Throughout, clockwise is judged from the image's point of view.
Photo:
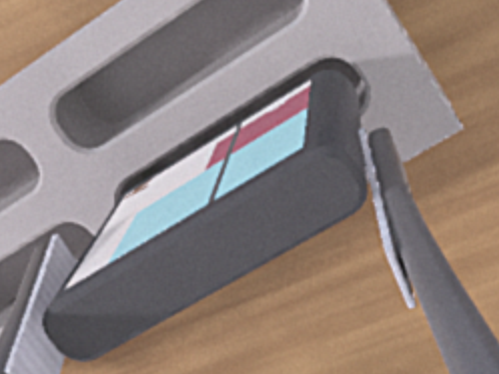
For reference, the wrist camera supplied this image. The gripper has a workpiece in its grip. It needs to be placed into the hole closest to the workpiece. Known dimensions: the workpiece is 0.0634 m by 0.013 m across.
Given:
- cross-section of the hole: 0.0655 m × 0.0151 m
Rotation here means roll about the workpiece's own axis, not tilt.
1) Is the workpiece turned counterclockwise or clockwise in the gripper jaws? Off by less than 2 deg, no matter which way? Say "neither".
counterclockwise
